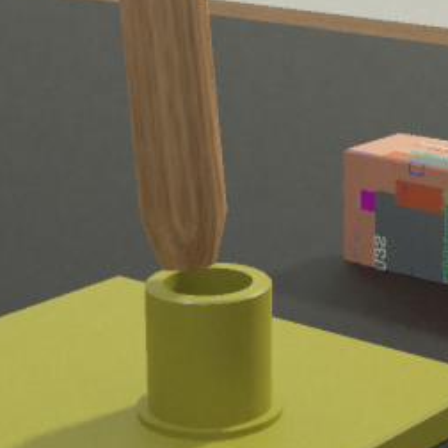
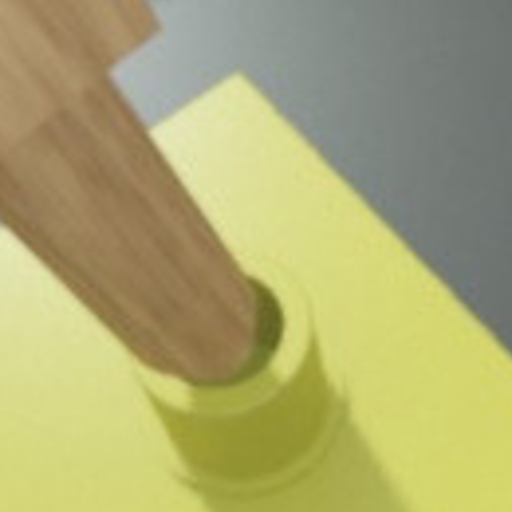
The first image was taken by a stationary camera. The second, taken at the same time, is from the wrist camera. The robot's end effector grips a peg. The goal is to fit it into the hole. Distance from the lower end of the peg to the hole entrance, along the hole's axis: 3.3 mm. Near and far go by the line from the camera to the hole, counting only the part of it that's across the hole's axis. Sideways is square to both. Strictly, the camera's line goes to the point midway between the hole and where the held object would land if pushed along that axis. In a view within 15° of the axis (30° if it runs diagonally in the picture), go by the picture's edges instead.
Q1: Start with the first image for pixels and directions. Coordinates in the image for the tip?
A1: [188, 265]
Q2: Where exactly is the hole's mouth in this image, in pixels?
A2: [208, 281]
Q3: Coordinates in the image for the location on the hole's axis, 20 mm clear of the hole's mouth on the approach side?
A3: [206, 173]
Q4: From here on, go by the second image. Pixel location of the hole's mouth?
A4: [218, 327]
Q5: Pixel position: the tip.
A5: [213, 342]
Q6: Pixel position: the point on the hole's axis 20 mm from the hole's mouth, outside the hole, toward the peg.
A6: [188, 247]
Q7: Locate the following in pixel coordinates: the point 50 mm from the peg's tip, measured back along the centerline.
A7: [32, 124]
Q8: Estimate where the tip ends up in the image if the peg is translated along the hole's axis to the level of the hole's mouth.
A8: [218, 354]
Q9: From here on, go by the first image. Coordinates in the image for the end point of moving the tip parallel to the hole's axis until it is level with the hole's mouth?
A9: [188, 283]
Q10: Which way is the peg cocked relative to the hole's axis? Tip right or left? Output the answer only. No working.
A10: right
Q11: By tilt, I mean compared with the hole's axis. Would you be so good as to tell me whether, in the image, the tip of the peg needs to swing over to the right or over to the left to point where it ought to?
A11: It needs to swing 4° over to the left.
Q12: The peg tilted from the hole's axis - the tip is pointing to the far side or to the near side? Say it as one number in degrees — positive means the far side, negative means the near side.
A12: -7
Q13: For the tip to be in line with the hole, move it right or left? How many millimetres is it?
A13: right, 3 mm
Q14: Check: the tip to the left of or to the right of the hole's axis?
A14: left
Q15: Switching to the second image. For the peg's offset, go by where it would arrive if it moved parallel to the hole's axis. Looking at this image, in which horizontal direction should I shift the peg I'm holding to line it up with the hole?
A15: To the right.
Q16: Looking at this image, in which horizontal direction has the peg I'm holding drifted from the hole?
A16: To the left.
